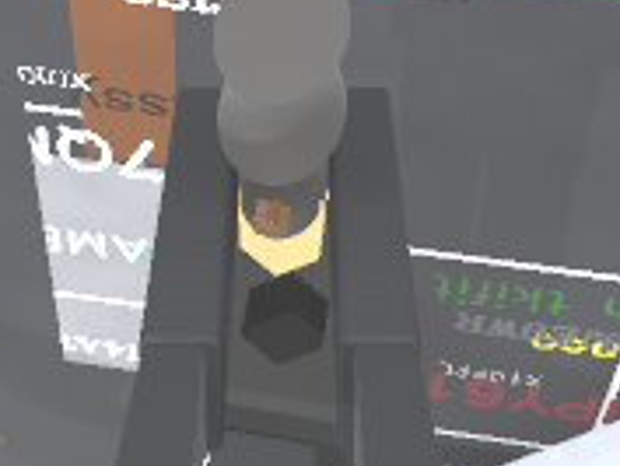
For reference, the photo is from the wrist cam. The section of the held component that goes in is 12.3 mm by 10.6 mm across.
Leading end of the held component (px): [283, 233]
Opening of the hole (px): [285, 317]
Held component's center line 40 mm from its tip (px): [282, 43]
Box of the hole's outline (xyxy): [241, 273, 328, 363]
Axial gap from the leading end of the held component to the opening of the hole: 19 mm
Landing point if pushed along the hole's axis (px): [283, 307]
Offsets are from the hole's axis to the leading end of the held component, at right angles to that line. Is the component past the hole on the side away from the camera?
Yes
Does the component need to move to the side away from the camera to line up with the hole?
No
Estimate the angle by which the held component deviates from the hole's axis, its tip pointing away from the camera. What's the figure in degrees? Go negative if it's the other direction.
0
